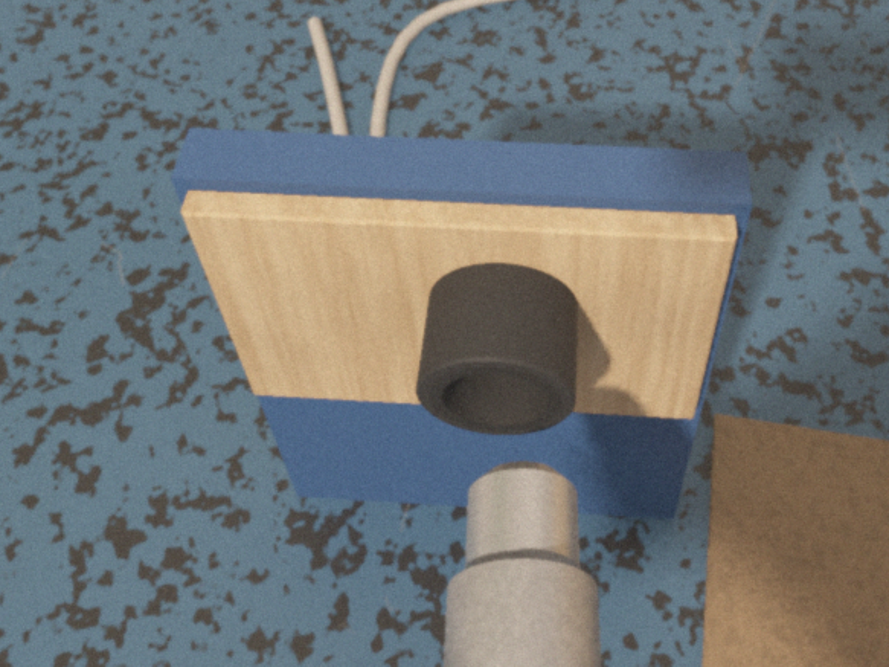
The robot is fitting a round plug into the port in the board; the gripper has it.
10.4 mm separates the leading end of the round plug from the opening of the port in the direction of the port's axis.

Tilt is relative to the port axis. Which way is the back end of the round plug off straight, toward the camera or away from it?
Toward the camera, by 4°.
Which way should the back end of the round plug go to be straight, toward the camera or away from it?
Away from the camera, by 4°.
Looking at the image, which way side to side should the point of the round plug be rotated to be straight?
Right
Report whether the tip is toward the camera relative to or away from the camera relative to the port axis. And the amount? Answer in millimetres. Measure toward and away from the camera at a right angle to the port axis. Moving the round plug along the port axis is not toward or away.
0.6 mm away
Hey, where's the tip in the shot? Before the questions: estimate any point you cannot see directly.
(522, 479)
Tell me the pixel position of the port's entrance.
(495, 400)
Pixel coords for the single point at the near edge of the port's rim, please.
(496, 374)
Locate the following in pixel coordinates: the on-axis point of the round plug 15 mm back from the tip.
(522, 599)
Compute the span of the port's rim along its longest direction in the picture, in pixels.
107
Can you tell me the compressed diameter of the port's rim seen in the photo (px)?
50
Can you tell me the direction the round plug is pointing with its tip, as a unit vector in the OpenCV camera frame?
[0.00, -0.68, 0.74]
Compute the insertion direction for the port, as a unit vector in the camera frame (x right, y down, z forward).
[0.06, -0.72, 0.69]
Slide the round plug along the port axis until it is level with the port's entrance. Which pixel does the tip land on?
(527, 404)
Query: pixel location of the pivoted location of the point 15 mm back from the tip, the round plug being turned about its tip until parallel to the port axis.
(514, 602)
